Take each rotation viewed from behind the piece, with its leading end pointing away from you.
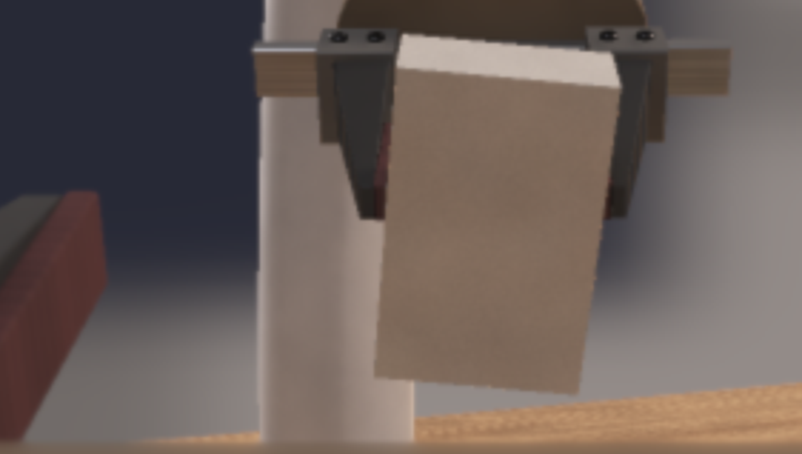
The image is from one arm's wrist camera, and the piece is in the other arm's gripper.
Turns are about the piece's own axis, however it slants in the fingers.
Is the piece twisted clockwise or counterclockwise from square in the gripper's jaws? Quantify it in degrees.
Counterclockwise, 6 deg
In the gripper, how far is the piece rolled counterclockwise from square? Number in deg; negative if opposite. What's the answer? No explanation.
6
